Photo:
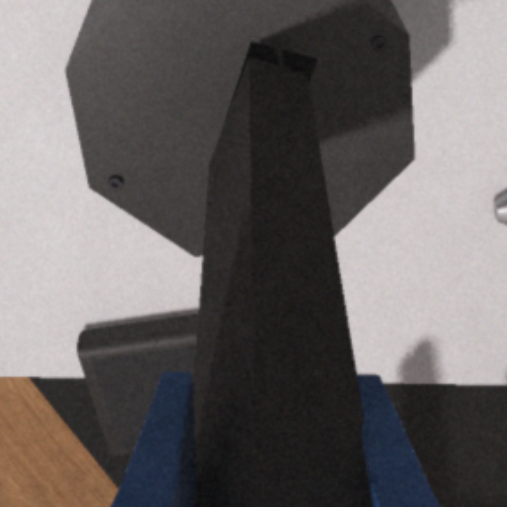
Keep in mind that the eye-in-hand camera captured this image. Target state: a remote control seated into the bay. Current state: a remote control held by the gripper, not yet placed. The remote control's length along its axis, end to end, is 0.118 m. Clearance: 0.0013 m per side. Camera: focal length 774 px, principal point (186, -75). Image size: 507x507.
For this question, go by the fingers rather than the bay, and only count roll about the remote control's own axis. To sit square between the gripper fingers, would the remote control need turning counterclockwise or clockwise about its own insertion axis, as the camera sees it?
Counterclockwise
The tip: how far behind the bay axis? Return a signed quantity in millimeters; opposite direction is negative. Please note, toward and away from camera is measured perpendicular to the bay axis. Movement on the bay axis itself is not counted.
-1
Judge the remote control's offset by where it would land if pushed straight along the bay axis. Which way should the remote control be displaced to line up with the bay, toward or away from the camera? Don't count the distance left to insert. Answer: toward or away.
away
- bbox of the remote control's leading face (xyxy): [216, 60, 300, 171]
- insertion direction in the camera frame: [0.04, -0.31, 0.95]
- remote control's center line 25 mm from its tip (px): (259, 175)
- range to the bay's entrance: 21.2 cm
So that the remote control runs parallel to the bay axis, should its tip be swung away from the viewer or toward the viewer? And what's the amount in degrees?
1 degree toward
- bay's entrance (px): (264, 107)
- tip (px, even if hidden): (257, 117)
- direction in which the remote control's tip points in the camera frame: [0.07, -0.29, 0.95]
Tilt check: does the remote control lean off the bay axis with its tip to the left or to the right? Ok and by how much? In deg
2 degrees right
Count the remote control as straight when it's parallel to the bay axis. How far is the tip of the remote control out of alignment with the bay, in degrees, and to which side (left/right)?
2 degrees, right
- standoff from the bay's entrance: 6 mm
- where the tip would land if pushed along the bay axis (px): (256, 104)
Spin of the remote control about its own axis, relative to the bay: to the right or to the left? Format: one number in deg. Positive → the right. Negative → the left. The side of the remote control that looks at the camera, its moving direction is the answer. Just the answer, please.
2
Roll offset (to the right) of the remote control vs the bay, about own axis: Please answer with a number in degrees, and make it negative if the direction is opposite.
2
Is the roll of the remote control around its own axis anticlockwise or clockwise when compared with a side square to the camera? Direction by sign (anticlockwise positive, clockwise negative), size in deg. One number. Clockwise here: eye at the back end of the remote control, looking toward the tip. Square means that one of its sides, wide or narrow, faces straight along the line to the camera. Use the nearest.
-20
